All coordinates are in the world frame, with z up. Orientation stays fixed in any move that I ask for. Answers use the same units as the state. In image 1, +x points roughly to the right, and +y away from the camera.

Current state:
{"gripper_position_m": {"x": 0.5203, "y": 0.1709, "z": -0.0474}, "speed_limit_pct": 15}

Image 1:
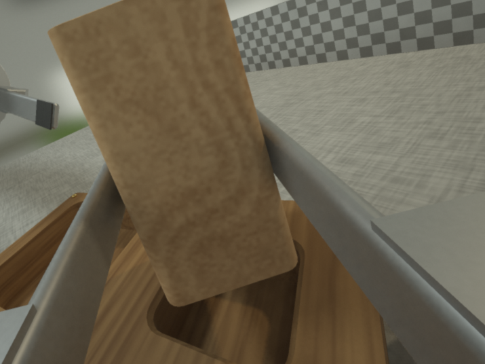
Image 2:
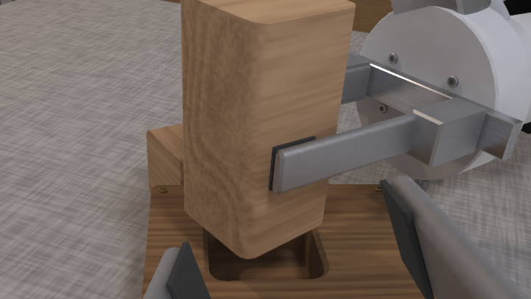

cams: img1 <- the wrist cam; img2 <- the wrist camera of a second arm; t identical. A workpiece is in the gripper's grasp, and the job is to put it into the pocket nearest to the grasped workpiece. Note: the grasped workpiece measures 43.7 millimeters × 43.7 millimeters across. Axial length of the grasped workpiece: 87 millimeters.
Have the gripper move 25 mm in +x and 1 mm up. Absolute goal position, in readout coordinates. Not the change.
{"x": 0.5453, "y": 0.1709, "z": -0.0464}
